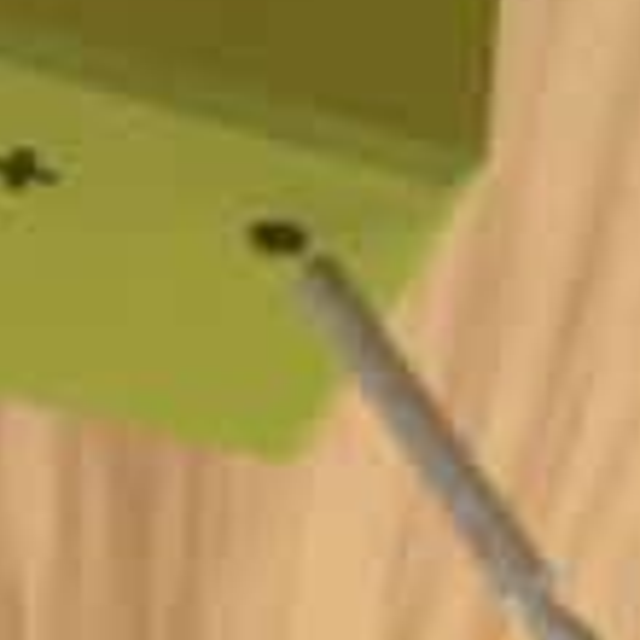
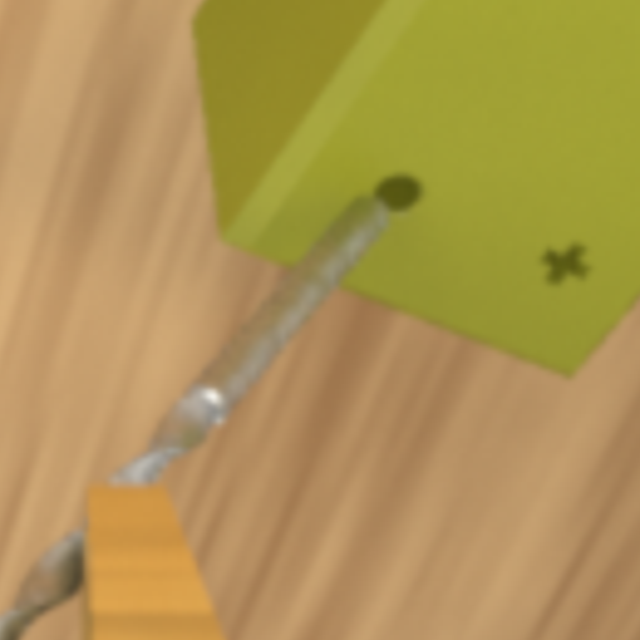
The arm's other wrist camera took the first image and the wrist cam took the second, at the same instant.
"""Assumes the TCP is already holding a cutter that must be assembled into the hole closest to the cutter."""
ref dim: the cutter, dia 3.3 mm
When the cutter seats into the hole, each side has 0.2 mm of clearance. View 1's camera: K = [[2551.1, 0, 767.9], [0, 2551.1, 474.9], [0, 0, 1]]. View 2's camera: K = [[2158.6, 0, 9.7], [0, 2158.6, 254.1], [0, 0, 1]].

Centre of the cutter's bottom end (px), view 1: (312, 270)
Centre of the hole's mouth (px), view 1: (277, 240)
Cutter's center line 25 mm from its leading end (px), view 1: (523, 579)
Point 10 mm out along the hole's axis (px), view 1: (259, 379)
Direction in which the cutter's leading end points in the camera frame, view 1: [-0.54, -0.72, 0.43]
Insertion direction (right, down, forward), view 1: [0.00, -0.86, 0.52]
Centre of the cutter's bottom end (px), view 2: (371, 211)
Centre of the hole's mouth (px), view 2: (398, 195)
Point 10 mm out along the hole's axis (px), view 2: (418, 278)
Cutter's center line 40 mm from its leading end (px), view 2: (96, 530)
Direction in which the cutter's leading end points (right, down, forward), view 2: [0.54, -0.52, 0.66]
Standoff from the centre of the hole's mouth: 2.1 mm
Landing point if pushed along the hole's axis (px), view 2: (368, 194)
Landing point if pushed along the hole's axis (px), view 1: (316, 241)
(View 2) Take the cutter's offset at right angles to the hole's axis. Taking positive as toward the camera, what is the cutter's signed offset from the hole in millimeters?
+0.8 mm
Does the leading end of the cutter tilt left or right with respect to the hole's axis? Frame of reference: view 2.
Right
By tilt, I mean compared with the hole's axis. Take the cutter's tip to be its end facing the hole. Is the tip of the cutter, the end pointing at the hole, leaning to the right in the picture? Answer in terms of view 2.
Yes
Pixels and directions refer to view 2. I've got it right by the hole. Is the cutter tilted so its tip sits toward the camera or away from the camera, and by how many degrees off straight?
Tip away from the camera, 11°
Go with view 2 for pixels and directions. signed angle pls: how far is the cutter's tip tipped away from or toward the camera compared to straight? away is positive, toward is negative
+11°
